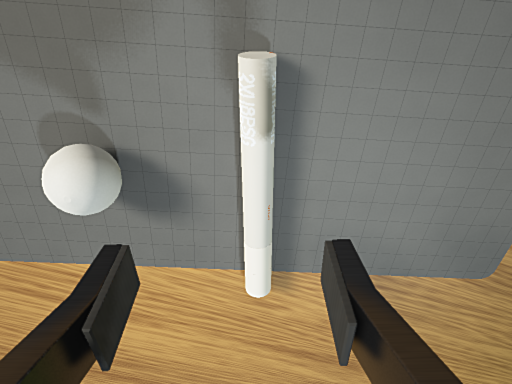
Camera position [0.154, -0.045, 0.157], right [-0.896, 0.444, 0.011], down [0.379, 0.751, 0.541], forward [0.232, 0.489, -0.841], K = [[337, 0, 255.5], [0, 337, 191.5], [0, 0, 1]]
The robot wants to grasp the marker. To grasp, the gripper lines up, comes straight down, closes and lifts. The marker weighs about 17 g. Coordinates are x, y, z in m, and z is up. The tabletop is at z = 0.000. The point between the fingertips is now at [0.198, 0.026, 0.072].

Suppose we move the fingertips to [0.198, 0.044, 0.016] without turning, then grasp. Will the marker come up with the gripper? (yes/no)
no

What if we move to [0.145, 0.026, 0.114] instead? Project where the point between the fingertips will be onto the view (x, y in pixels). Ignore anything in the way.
[447, 324]
